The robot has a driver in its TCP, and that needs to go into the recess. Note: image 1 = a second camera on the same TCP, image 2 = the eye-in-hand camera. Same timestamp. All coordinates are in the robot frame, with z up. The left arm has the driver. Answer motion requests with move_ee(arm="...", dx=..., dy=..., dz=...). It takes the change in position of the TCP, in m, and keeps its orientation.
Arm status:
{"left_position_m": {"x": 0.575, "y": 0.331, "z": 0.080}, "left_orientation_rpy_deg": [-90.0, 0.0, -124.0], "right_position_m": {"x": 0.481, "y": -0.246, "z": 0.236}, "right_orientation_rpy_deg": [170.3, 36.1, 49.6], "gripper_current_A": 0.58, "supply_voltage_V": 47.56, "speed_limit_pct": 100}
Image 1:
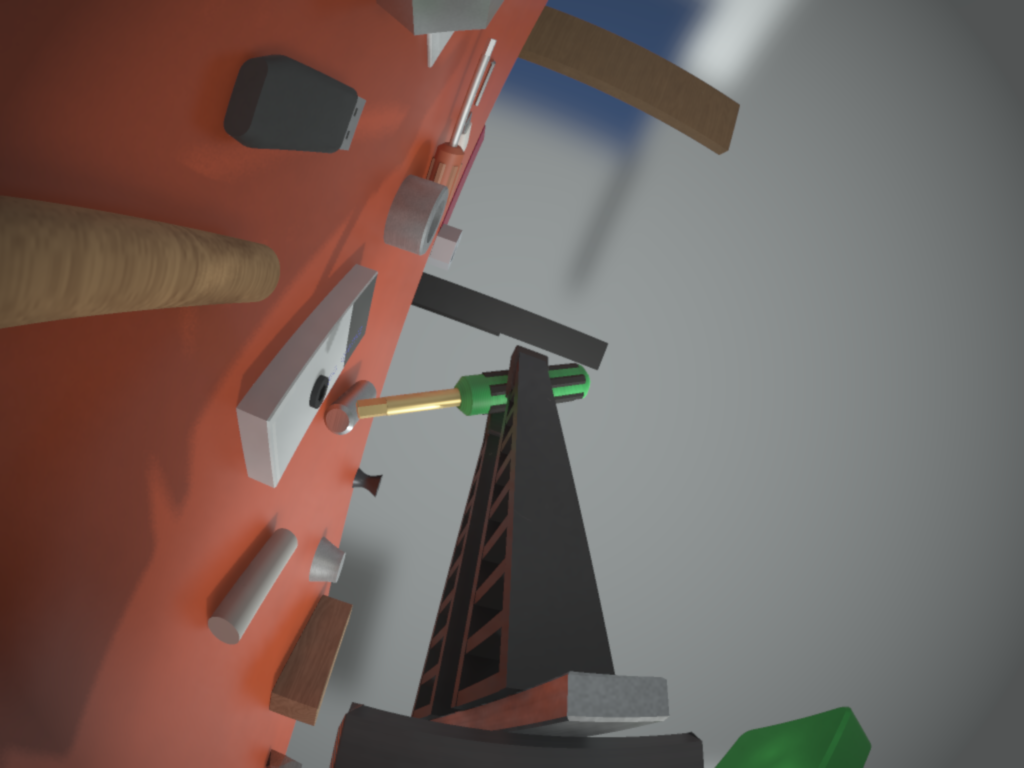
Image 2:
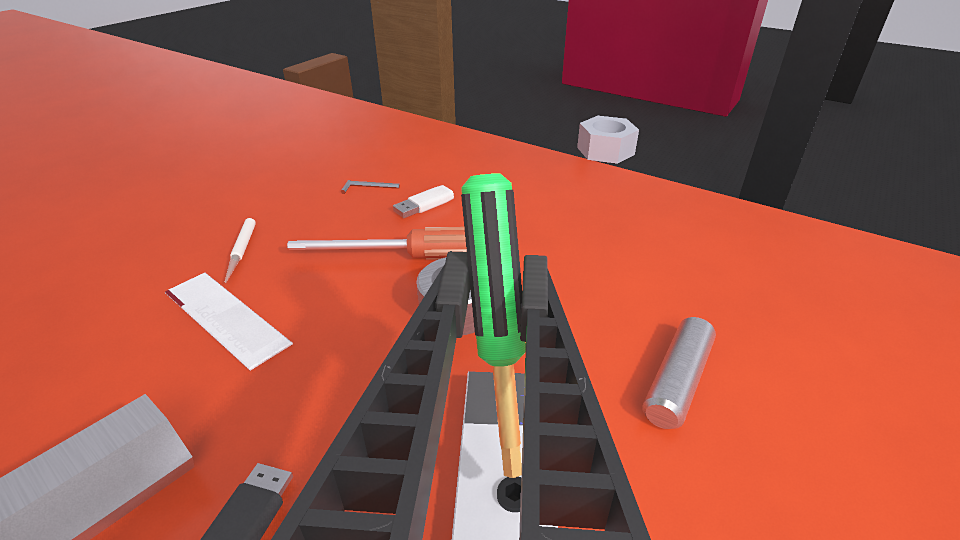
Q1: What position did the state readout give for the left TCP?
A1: {"x": 0.575, "y": 0.331, "z": 0.080}
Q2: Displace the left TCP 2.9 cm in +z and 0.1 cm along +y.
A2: move_ee(arm="left", dx=0.000, dy=0.001, dz=0.029)
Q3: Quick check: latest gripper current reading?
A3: 0.58 A
